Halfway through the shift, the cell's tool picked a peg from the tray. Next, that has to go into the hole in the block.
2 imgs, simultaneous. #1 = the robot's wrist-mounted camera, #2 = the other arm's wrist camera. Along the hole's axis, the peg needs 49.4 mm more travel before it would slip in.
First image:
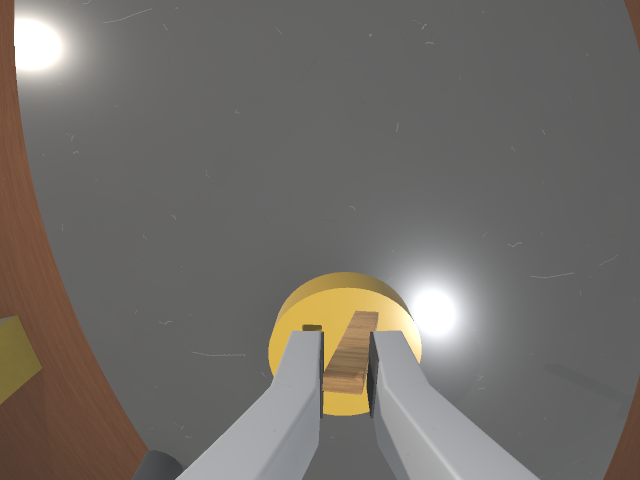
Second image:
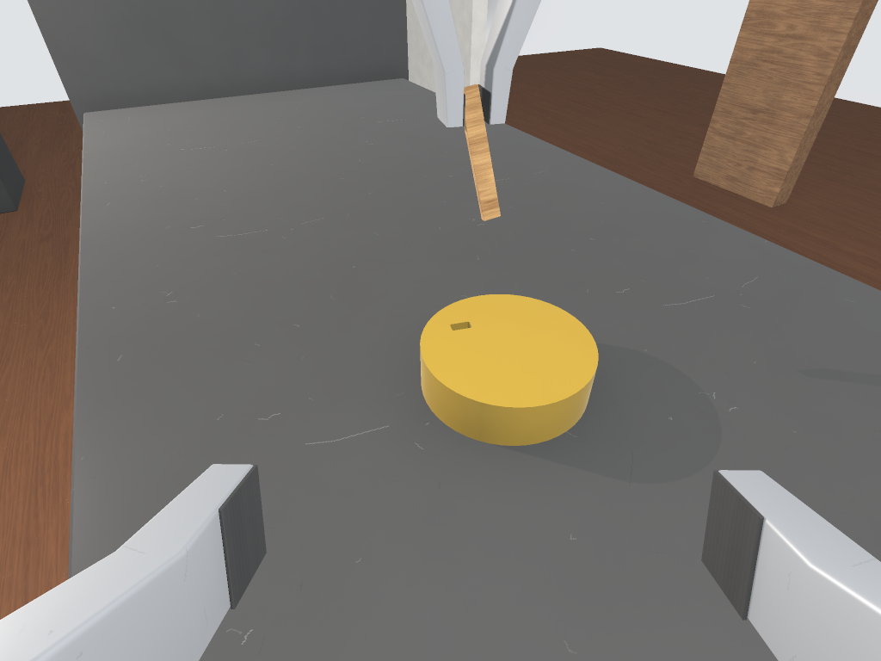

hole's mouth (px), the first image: (312, 329)
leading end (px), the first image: (366, 316)
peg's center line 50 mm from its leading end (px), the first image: (352, 356)
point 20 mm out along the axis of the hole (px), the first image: (310, 345)
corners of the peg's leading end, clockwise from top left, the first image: (355, 310), (378, 311), (378, 321), (354, 320)
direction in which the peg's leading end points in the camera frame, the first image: [0.21, -0.04, 0.98]
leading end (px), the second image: (491, 218)
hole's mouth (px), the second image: (460, 326)
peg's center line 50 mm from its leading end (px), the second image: (474, 128)
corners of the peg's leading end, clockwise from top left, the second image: (481, 219), (498, 214), (501, 216), (484, 221)
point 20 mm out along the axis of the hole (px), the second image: (461, 297)
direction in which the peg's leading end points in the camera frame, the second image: [0.22, 0.84, 0.49]
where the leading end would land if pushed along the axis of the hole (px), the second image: (486, 289)
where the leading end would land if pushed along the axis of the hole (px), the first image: (358, 278)
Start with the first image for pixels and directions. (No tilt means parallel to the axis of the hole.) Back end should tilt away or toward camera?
away
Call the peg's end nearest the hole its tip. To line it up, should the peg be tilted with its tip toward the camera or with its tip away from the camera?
Tilt it 11° with its tip toward the camera.
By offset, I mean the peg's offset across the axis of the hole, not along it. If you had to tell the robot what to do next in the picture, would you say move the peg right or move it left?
I'd say move it left.
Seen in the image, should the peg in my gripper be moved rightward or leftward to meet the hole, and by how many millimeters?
Leftward, 28.1 mm
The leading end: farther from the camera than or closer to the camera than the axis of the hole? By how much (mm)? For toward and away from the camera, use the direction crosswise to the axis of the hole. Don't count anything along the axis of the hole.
closer, 32.3 mm
